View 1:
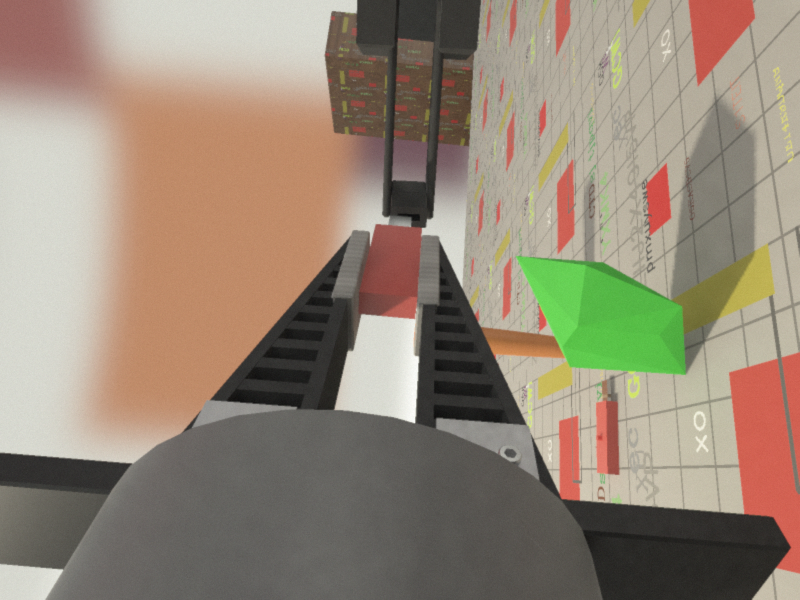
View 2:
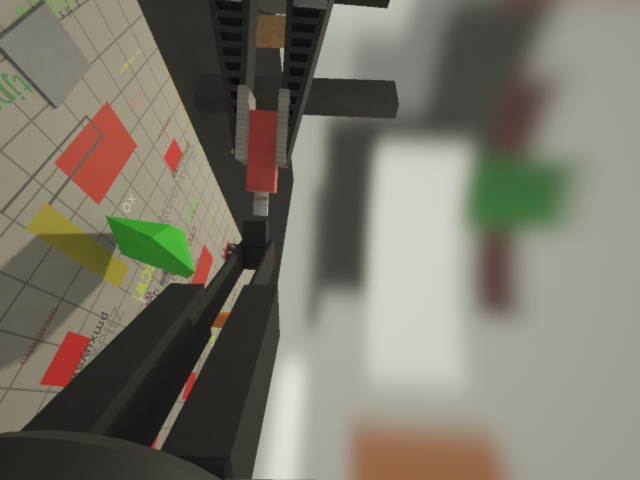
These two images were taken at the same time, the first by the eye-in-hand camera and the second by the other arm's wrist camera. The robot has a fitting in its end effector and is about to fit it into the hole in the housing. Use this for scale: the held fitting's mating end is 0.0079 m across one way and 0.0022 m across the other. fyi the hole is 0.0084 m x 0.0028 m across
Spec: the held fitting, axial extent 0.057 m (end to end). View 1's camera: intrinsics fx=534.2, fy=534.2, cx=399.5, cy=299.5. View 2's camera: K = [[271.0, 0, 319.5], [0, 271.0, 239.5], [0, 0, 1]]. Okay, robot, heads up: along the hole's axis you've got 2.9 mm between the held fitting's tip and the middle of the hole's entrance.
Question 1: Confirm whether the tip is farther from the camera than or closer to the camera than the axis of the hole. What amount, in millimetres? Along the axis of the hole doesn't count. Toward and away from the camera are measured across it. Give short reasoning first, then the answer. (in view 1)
View 1: tip at (400, 218), hole at (408, 217)
View 2: tip at (260, 215), hole at (255, 220)
Let g be the gap along the axis, d the offset away from view 1's camera, and s the offset to the right in view 1
s ≈ -2.9 mm
In view 1 it looks 0.5 mm out along the axis: 0.4 g + 0.92 d + 0.02 s = 0.5
In view 2 it looks 2.8 mm out along the axis: 1.0 g + 0.06 d + 0.01 s = 2.8
Solving: g = 2.9 mm, d = -0.6 mm
Answer: Closer, 0.6 mm
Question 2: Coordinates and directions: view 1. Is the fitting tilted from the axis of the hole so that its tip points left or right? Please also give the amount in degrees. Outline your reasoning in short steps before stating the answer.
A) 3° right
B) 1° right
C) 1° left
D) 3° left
Tip at (400, 218)
50 mm back along its center line: (389, 292)
If it were straight, that would be at (399, 289)
The difference has a component of 9.7 px left
At about 3.52 px/mm, that's 9.7 / 3.52 = 2.8 mm
Its rear end leans asin(2.8 / 50) = 3° that way, so its tip points right
Answer: A
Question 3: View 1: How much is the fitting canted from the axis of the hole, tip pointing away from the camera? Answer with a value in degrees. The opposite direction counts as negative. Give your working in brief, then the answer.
If it were straight, the fitting would be seen about 23° from end-on
It's seen about 25° from end-on
Its rear end leans 25 - 23 = 2° farther from the camera, so its tip points closer to the camera
Answer: -2
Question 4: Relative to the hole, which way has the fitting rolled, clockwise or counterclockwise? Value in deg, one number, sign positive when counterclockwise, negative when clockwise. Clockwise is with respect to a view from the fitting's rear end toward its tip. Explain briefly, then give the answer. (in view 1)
Across its tip, its midline runs from (389, 217) to (411, 219)
Matched to the hole, that would run from (389, 218) to (411, 219)
So it's rolled about 1° clockwise
Answer: -1
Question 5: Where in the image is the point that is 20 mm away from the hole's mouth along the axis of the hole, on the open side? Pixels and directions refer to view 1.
(408, 241)
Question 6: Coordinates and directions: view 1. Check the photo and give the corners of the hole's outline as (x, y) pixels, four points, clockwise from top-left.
(397, 213), (420, 214), (419, 221), (397, 220)
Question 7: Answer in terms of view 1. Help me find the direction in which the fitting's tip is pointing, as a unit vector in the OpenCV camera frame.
[0.06, -0.54, 0.84]
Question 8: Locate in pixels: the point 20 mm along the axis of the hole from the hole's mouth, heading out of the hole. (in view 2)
(255, 185)
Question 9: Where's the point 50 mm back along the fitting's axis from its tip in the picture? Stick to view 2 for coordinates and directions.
(265, 126)
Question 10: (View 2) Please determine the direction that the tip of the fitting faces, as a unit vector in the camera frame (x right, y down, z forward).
[-0.08, 0.99, 0.11]
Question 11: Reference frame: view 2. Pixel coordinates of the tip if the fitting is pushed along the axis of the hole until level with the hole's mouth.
(260, 220)
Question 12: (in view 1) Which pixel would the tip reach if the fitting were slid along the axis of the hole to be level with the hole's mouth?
(400, 215)
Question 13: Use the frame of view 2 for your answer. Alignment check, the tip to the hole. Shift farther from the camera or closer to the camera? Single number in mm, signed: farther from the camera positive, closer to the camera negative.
1.1
